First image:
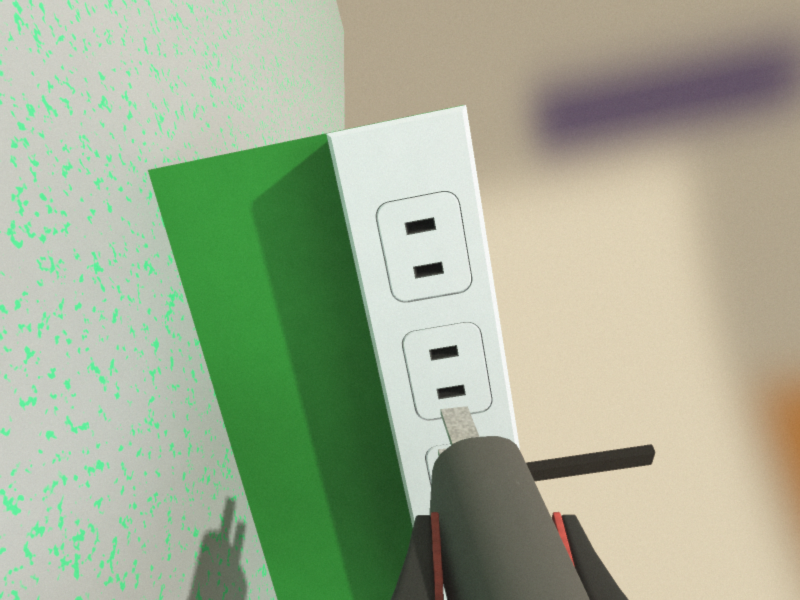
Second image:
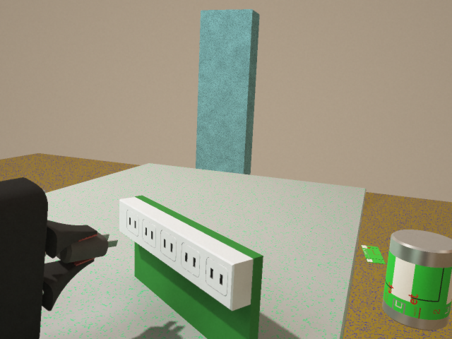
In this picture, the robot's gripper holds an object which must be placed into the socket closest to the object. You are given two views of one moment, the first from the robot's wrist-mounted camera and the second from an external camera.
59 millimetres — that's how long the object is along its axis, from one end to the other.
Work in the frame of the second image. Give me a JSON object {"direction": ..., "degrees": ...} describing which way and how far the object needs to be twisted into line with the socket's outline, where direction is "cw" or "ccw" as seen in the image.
{"direction": "ccw", "degrees": 10.9}
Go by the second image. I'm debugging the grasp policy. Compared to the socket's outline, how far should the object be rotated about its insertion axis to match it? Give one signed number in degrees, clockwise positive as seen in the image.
-10.9°
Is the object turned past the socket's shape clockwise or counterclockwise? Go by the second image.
clockwise
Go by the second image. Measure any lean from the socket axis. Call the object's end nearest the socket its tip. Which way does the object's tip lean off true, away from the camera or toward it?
Away
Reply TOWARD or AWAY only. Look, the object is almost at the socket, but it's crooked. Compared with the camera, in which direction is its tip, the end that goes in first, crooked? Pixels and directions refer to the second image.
AWAY
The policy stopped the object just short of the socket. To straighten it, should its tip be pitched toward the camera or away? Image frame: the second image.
Its tip should be pitched toward the camera.
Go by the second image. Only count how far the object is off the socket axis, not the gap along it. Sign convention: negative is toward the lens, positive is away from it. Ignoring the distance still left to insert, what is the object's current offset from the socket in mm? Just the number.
1.3
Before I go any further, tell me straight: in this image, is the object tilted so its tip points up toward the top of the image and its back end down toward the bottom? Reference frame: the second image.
No
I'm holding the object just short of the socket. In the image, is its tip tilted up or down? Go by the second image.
Down
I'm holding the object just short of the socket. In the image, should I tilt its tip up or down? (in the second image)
Up
